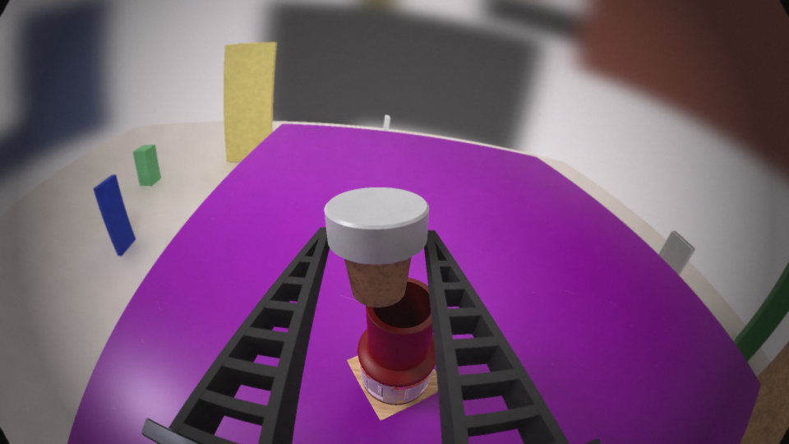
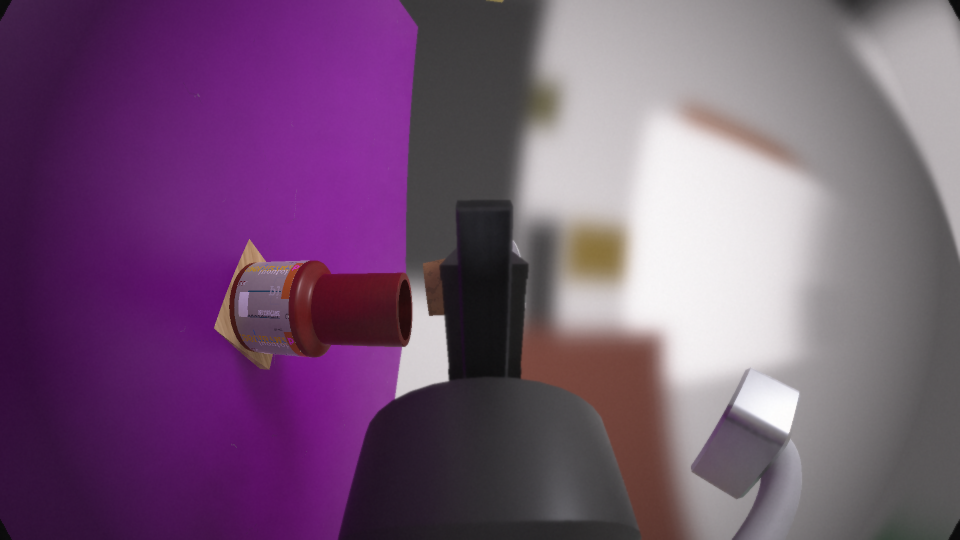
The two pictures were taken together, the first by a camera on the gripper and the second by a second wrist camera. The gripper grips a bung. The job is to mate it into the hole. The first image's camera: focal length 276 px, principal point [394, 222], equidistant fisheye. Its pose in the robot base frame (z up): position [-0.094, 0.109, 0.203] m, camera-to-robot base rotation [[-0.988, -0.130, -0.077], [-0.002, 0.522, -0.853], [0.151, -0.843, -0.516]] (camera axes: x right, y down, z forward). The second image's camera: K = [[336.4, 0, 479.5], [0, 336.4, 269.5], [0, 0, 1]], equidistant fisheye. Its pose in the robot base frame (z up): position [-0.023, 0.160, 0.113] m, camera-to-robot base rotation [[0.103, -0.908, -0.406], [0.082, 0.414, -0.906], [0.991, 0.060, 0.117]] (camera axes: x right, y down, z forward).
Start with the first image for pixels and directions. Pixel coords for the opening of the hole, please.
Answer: [402, 303]
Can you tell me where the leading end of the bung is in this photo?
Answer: [378, 289]
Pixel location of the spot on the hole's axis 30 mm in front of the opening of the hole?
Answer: [406, 261]
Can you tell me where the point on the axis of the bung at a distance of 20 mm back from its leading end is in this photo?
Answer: [377, 254]
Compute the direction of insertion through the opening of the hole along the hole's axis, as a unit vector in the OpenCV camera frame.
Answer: [-0.04, 0.82, 0.58]
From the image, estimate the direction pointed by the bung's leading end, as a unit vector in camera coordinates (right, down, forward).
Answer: [-0.01, 0.90, 0.43]
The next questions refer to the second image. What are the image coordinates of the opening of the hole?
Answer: [405, 309]
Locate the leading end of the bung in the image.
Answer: [425, 289]
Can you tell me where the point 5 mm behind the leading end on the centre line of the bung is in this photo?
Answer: [436, 288]
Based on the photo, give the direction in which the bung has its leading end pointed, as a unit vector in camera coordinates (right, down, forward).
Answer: [-0.98, 0.11, -0.15]
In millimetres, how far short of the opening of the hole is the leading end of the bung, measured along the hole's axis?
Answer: 11.9 mm
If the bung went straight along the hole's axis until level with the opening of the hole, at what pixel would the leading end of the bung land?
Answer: [402, 289]
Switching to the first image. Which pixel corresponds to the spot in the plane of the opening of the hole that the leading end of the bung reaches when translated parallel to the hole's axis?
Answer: [378, 304]
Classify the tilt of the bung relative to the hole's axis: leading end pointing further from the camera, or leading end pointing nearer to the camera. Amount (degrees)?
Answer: 10° nearer
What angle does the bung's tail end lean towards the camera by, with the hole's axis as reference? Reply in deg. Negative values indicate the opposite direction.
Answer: -10
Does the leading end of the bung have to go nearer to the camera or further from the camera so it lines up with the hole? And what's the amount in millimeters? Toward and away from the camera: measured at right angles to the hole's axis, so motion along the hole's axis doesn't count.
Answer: 1.4 mm further
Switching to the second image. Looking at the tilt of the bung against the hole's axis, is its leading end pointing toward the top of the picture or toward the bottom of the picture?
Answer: Down
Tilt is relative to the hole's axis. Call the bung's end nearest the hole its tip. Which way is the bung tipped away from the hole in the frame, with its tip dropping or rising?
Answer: dropping
